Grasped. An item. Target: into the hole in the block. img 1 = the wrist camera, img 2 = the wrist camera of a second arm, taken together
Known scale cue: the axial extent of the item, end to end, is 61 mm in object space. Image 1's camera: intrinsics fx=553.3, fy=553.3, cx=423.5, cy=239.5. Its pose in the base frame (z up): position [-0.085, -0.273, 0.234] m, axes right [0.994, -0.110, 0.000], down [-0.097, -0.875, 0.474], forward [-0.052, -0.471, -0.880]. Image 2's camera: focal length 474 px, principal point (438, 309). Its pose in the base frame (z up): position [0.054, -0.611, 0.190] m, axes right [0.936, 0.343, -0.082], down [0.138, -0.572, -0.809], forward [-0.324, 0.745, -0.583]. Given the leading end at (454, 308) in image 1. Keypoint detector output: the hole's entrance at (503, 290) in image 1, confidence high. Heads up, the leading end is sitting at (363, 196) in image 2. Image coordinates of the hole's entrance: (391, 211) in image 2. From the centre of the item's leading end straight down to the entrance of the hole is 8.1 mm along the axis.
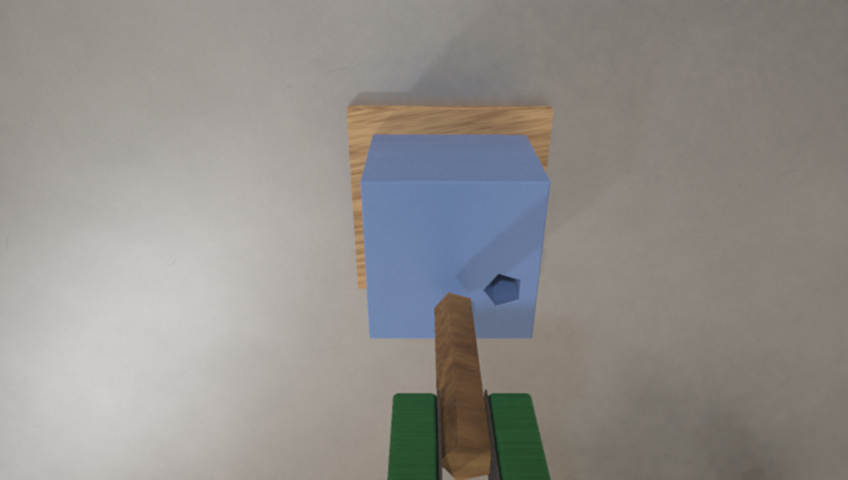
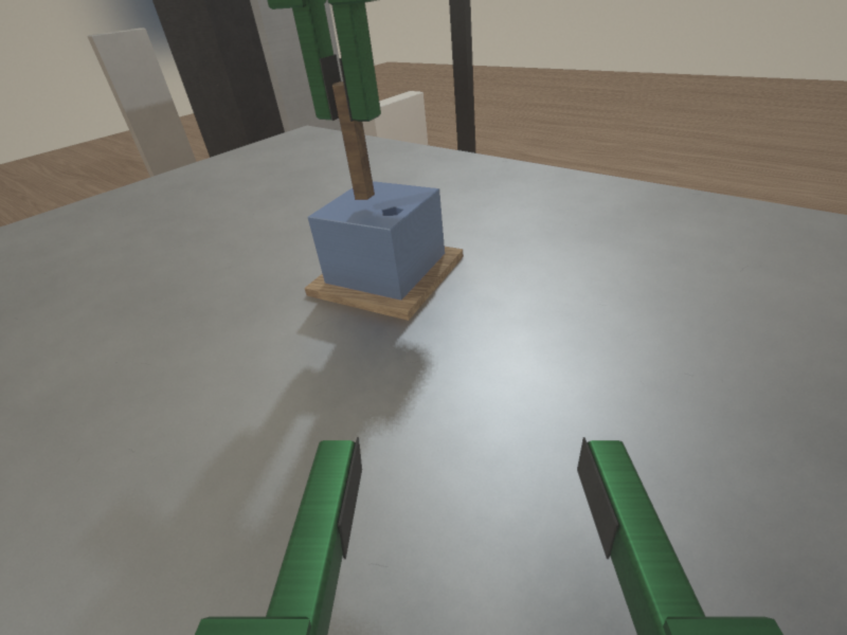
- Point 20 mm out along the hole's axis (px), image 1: (511, 326)
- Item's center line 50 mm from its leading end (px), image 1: (463, 425)
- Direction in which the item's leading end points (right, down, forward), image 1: [0.00, -0.47, 0.88]
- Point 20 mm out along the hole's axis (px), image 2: (386, 178)
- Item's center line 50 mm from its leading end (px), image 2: (347, 106)
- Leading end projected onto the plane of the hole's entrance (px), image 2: (366, 209)
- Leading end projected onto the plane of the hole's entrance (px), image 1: (453, 294)
